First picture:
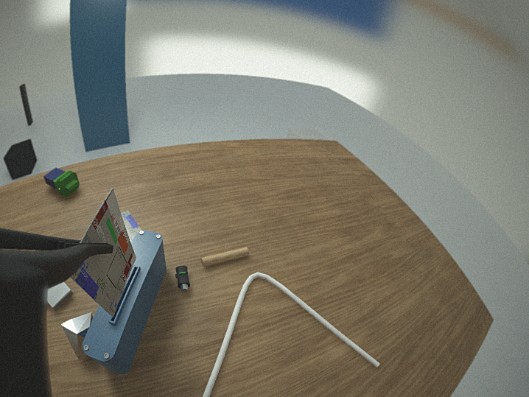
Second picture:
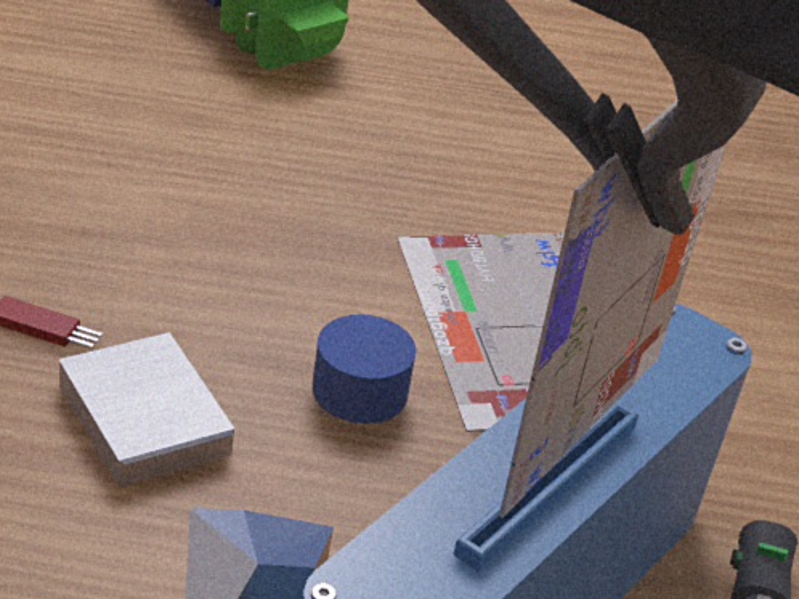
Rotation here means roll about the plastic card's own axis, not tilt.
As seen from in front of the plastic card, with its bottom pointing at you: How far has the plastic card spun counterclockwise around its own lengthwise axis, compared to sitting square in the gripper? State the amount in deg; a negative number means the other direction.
0
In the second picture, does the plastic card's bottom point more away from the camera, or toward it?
away
